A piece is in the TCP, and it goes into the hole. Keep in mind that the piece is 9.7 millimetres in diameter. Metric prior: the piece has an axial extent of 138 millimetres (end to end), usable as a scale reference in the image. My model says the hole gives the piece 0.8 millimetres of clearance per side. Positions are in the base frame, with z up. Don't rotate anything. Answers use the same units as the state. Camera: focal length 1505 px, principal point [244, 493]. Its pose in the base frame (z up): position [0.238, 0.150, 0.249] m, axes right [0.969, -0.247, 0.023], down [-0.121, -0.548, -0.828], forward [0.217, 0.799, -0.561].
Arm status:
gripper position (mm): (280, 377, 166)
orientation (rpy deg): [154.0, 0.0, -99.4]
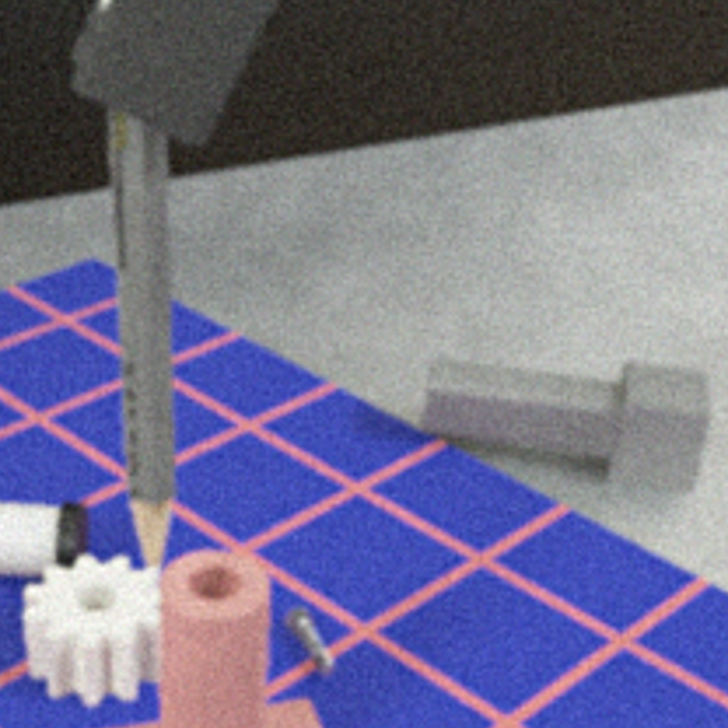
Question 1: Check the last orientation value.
[154.0, 0.0, -99.4]

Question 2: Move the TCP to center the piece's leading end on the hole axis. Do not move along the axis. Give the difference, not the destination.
(13, 7, 0)
